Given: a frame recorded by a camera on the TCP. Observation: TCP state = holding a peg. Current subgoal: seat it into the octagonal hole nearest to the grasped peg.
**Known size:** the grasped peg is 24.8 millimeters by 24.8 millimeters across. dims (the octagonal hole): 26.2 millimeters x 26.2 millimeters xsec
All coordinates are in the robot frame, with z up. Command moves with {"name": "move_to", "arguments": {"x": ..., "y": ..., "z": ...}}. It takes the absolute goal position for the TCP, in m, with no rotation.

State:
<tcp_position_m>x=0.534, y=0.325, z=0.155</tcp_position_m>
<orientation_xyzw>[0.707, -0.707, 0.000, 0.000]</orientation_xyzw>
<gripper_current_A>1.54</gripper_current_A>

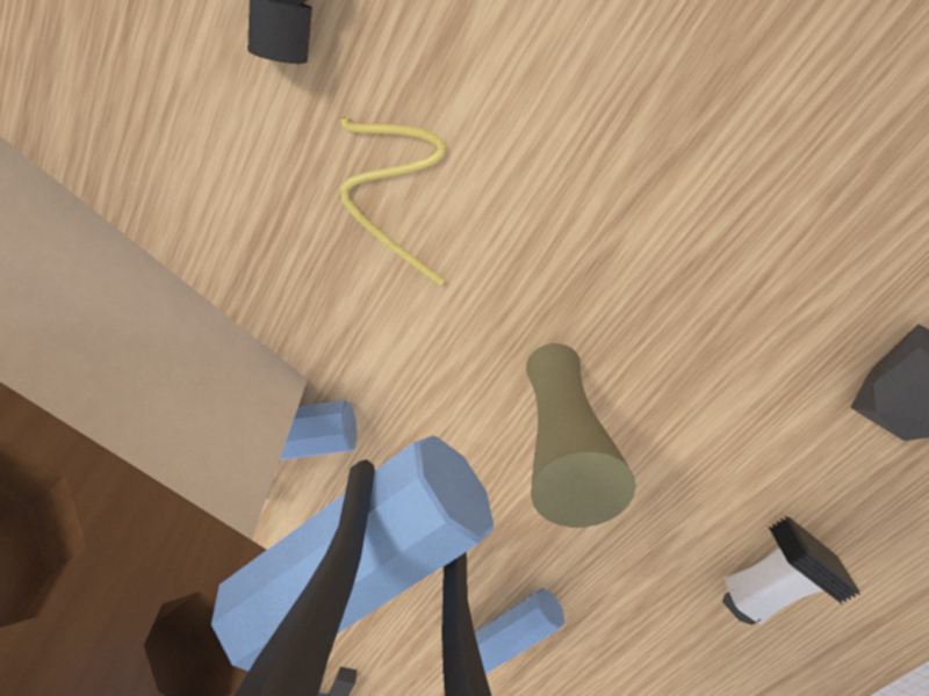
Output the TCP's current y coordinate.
0.325 m
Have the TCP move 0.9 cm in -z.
{"name": "move_to", "arguments": {"x": 0.534, "y": 0.325, "z": 0.146}}
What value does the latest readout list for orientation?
[0.707, -0.707, 0.000, 0.000]
